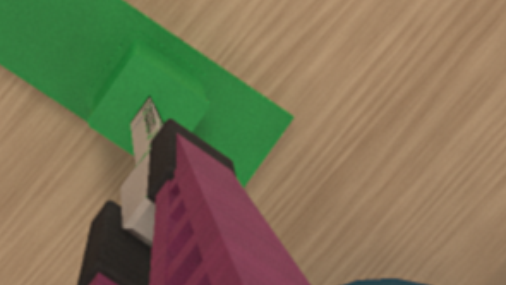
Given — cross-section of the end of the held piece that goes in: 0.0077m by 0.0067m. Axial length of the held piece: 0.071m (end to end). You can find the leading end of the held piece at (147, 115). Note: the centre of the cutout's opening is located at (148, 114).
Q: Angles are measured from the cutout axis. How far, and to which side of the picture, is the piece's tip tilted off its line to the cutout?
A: 2° to the left

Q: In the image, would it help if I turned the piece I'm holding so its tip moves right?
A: Yes
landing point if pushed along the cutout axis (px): (147, 114)
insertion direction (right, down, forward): [-0.03, -0.13, 0.99]
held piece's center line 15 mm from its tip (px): (151, 131)

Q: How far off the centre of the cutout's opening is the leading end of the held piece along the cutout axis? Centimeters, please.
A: Can't tell exactly when looking along the axis: probably 0.00 to 1.40 cm. A side view would help.
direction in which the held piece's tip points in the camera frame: [-0.07, -0.13, 0.99]

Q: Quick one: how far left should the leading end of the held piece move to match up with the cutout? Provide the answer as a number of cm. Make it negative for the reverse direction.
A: -0.01
